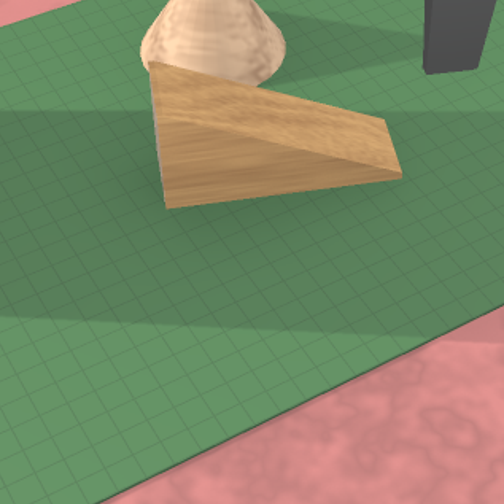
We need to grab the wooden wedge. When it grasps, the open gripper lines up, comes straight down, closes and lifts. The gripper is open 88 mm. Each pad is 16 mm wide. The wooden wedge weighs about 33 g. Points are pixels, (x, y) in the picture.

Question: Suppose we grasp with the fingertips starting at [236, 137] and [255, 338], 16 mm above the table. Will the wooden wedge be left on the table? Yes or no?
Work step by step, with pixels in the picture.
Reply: Way in: a finger hits the wooden wedge at [211, 99].
Answer: Yes
